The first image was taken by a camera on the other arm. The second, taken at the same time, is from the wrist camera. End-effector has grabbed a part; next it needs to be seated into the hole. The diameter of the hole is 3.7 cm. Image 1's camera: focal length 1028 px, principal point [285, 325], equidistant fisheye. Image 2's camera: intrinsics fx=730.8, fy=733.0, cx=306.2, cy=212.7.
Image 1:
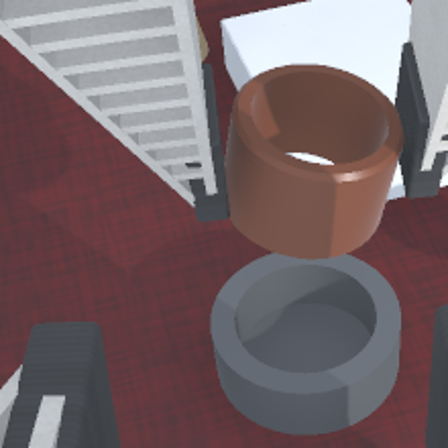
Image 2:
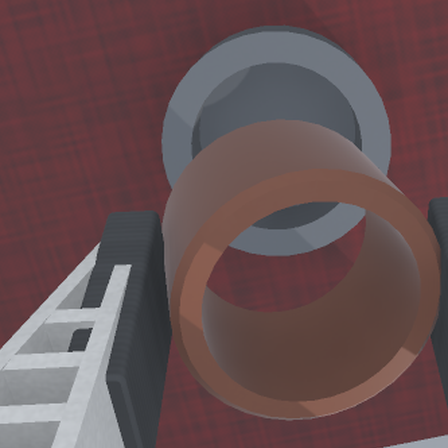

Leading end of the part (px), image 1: [301, 197]
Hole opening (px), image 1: [305, 316]
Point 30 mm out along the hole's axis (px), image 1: [300, 234]
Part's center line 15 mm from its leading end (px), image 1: [312, 149]
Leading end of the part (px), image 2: [278, 231]
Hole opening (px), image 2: [276, 149]
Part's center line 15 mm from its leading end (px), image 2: [298, 273]
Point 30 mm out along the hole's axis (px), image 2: [275, 187]
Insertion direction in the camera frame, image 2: [-0.03, -0.31, 0.95]
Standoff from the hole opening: 45 mm
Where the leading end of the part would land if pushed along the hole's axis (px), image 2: [280, 162]
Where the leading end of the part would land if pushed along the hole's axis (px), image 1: [308, 325]
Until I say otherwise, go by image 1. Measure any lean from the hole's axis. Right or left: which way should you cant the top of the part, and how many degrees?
Left, 11 degrees
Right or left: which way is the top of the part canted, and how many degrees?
Right, 11 degrees
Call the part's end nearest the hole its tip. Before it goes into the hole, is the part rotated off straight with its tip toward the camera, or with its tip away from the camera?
It's rotated with its tip away from the camera.
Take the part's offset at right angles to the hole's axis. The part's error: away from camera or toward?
Toward the camera.
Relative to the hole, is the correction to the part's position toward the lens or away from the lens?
Away from the lens
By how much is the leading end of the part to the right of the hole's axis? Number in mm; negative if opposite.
+1
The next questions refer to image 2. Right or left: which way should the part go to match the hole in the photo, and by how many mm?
Left, 1 mm
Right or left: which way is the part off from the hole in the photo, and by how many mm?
Right, 1 mm
